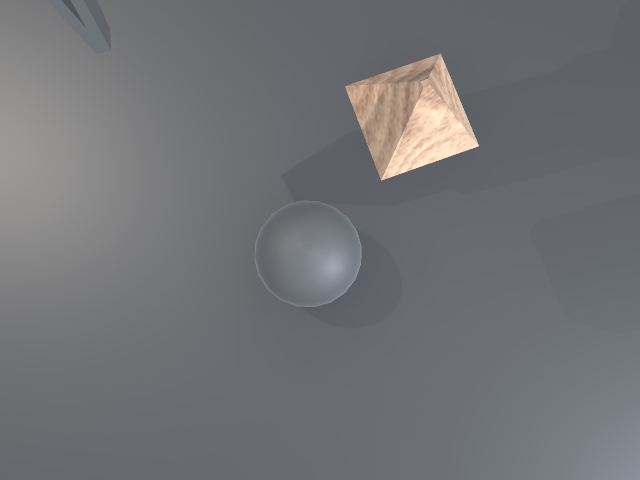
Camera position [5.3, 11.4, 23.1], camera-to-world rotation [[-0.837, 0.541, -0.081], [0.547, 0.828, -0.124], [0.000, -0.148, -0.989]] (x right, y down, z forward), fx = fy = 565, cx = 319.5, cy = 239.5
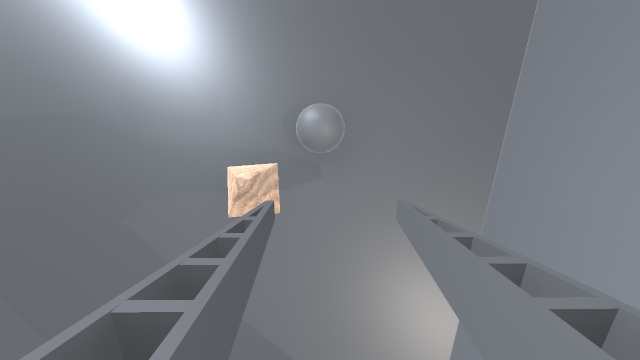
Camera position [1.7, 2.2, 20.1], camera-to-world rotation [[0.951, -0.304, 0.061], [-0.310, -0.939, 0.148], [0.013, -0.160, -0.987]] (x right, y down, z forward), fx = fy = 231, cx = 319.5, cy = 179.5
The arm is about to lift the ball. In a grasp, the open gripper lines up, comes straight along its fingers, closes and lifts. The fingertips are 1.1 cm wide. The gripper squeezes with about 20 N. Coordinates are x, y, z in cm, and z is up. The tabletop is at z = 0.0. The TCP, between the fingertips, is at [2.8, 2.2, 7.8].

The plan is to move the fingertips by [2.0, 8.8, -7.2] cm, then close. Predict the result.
It's held firmly, and lifts cleanly.
